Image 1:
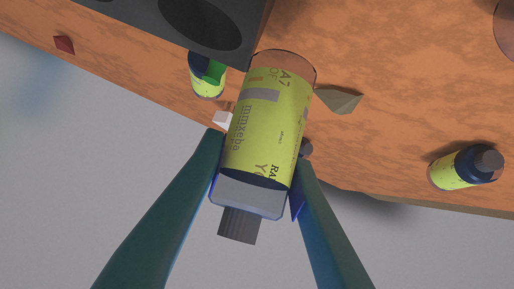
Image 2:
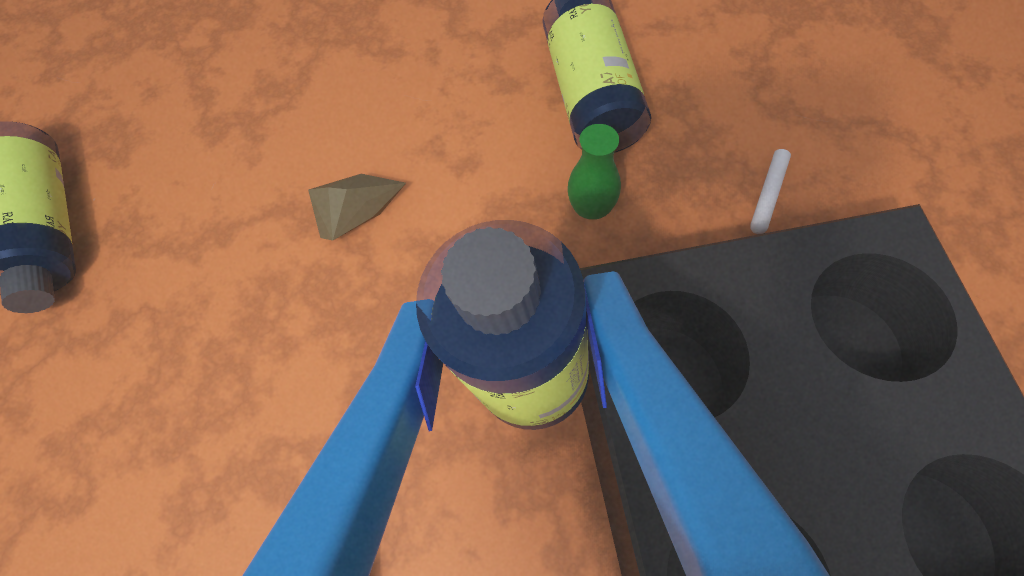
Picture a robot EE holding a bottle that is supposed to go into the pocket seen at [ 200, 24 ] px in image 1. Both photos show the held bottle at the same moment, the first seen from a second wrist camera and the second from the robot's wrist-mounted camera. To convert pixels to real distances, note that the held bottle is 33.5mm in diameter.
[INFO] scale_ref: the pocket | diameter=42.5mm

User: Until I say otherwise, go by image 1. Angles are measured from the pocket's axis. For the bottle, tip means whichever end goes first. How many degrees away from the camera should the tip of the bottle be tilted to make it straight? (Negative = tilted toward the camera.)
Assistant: -4°
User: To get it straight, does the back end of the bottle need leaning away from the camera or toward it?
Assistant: Away from the camera
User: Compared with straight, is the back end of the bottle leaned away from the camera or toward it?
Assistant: Toward the camera
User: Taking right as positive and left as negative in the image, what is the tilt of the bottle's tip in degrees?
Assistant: -4°
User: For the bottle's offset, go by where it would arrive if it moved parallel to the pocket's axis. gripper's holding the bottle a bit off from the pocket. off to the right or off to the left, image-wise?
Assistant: to the right
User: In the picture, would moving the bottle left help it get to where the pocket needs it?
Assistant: Yes
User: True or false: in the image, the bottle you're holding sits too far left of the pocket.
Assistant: False
